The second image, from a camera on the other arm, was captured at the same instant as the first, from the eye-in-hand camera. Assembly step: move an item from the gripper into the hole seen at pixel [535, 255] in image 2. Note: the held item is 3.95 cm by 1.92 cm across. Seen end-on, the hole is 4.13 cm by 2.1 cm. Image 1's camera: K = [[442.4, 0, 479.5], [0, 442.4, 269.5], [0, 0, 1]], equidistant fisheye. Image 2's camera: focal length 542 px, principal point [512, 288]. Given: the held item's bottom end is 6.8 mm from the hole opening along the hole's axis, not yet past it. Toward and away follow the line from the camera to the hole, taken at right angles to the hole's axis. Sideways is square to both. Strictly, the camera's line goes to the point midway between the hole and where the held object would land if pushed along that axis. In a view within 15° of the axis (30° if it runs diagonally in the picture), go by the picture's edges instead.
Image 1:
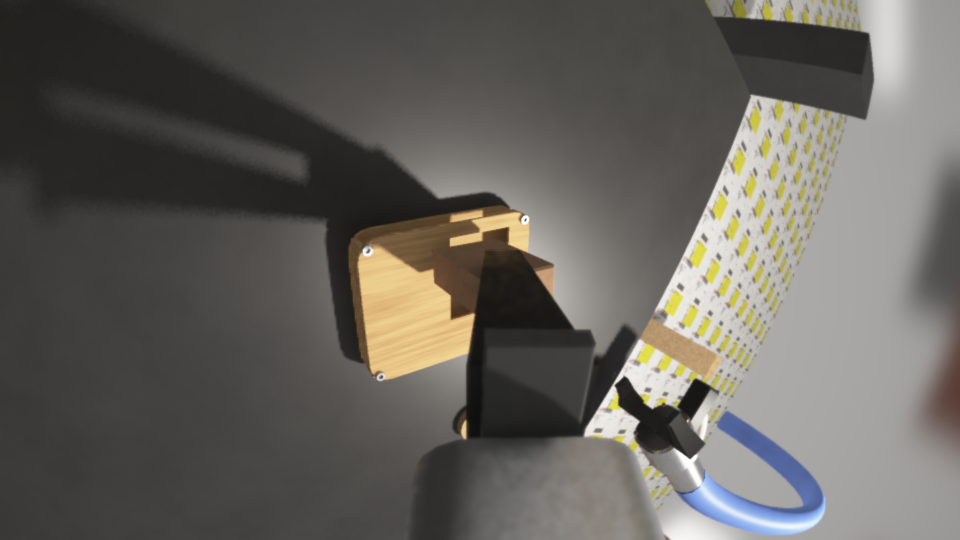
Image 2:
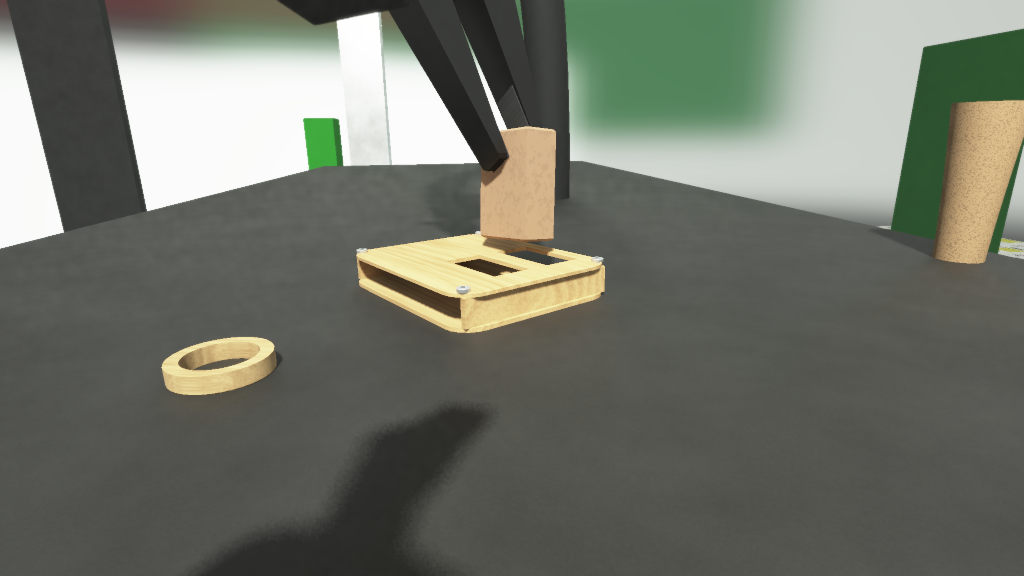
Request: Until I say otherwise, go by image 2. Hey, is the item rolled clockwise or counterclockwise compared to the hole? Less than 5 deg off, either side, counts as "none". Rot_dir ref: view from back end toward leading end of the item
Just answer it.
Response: none
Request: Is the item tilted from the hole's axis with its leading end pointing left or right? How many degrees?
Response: left, 2 deg
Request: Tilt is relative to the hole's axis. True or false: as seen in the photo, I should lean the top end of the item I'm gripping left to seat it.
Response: True
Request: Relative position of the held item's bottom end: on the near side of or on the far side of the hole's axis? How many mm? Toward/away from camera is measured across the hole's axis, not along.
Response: far side, 10.9 mm
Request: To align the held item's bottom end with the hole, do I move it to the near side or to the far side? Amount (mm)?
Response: near side, 10.9 mm
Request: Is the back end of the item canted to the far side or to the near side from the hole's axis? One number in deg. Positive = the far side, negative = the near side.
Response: 7
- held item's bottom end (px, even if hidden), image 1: [464, 259]
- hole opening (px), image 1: [480, 248]
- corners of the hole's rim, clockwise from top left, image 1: [449, 238], [509, 226], [507, 258], [450, 272]
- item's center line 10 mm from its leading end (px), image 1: [472, 264]
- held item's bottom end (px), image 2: [515, 238]
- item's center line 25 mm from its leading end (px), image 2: [516, 192]
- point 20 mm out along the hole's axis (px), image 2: [535, 217]
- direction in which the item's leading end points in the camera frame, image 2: [-0.01, 0.99, 0.16]
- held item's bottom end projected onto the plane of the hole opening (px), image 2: [515, 251]
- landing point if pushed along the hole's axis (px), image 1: [458, 255]
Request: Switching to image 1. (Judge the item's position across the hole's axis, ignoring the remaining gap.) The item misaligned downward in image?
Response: Yes
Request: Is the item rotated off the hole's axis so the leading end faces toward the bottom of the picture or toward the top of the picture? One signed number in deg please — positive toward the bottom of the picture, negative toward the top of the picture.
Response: 2
